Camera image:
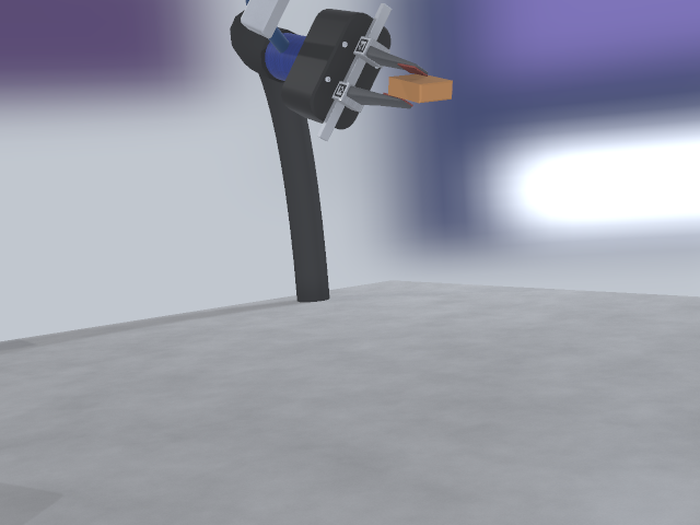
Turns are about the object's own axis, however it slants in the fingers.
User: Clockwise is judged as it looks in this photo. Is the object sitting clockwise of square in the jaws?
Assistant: no
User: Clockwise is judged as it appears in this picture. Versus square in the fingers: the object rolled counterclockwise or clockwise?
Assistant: counterclockwise
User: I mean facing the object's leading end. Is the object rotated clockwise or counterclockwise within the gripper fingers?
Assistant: counterclockwise
